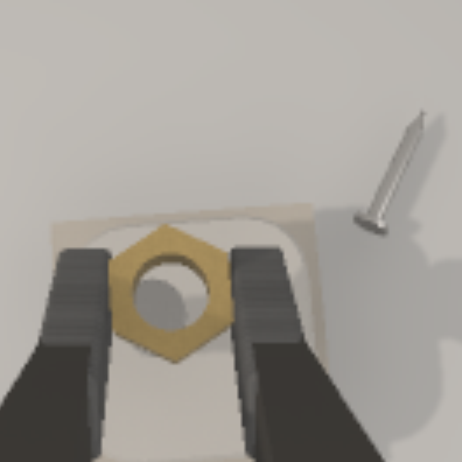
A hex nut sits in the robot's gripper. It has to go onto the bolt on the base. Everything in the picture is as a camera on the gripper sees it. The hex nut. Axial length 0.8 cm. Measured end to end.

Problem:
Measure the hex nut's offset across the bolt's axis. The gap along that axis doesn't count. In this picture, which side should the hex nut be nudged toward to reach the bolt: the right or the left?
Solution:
It should be nudged toward the left.

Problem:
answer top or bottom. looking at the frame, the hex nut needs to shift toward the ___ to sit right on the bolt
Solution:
bottom

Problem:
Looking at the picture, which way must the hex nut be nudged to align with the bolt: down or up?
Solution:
Down
